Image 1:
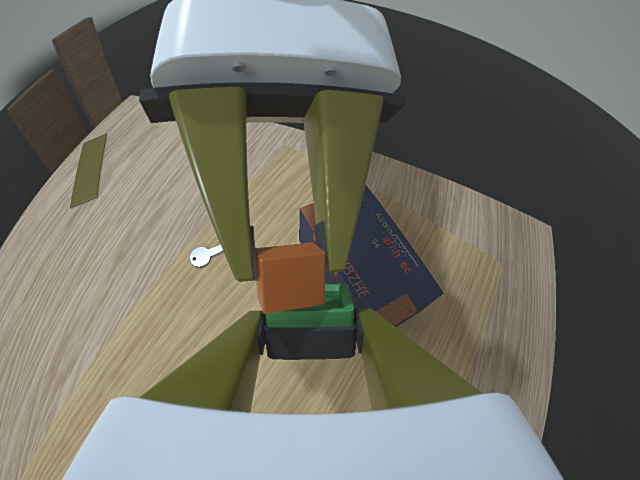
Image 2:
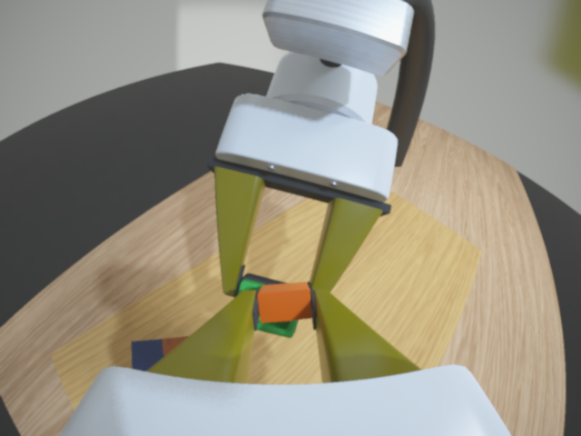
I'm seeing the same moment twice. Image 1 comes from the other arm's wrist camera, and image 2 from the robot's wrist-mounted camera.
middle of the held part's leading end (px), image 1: (290, 300)
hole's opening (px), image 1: (309, 296)
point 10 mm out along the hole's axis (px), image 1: (309, 275)
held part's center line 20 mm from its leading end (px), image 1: (288, 252)
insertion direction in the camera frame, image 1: [0.01, 0.96, 0.28]
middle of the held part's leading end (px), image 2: (285, 296)
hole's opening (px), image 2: (267, 310)
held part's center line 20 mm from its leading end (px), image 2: (284, 305)
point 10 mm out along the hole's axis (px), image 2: (266, 315)
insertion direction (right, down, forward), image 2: [-0.03, 0.07, 1.00]
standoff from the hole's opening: 4.0 mm
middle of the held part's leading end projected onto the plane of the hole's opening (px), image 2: (285, 295)
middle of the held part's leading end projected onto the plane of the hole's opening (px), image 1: (290, 309)
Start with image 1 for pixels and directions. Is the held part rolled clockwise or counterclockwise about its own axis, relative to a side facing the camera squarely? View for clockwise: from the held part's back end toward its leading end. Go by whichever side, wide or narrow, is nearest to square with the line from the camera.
counterclockwise
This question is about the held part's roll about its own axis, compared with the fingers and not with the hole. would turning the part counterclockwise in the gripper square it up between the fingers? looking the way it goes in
no
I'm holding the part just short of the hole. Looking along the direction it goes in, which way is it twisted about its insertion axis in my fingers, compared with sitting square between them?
Counterclockwise
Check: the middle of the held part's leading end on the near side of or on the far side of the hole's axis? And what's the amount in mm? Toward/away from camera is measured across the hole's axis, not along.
near side, 10.9 mm
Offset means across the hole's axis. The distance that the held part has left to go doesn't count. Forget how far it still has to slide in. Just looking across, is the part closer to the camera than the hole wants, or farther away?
closer
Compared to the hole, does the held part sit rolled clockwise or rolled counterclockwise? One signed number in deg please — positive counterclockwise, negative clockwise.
20
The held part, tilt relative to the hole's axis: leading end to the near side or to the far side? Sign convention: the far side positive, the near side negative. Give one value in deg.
0
